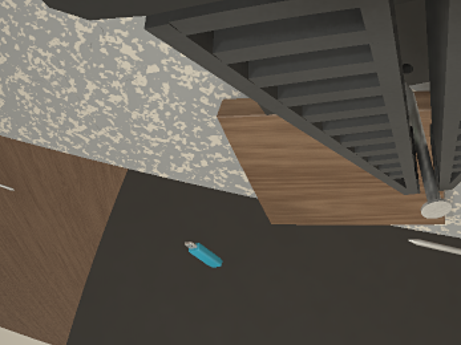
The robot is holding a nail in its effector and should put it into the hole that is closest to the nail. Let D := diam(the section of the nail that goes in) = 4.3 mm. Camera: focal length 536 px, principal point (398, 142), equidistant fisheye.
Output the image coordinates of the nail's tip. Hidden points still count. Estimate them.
(405, 83)
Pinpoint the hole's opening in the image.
(406, 68)
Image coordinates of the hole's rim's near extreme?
(406, 63)
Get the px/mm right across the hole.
2.7
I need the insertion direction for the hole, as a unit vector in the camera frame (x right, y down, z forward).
[0.05, -0.77, 0.64]
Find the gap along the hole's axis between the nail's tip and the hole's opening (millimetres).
5
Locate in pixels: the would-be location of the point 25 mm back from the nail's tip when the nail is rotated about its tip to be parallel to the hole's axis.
(402, 133)
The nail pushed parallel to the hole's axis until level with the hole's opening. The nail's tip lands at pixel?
(406, 74)
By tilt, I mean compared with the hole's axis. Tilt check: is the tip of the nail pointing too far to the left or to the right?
left
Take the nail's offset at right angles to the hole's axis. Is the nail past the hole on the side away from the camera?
Yes
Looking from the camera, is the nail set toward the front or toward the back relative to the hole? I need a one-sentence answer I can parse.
It is set toward the back.
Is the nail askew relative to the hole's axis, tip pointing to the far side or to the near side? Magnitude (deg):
1 deg to the far side
